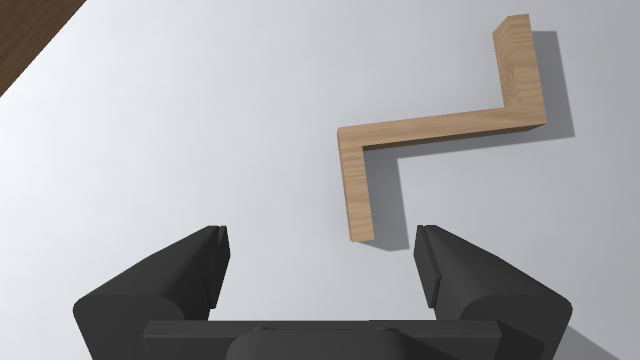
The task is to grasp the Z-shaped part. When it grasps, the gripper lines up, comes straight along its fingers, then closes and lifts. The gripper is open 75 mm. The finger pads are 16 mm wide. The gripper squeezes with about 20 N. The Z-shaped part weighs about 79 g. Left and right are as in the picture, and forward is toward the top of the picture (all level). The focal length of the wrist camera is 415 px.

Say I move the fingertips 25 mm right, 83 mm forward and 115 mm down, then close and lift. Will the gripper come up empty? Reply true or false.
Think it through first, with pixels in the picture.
Open fingertips: [303, 109] and [411, 109]
Their height above the table: 45 mm
Way in: clear.
Between the pads: nothing. They close 21 mm to the side of it.
Answer: true

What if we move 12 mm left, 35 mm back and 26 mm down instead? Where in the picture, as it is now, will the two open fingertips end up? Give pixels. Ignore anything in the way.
[215, 312] and [378, 312]

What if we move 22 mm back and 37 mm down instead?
[245, 281] and [398, 281]

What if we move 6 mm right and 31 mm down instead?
[255, 236] and [412, 235]

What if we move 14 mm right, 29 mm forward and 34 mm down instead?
[274, 176] and [427, 175]

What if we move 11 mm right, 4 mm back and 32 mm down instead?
[265, 243] and [422, 243]

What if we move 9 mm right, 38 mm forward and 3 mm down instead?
[254, 147] and [433, 146]

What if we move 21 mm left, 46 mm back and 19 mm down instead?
[188, 342] and [358, 342]

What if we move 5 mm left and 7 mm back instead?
[216, 257] and [403, 257]
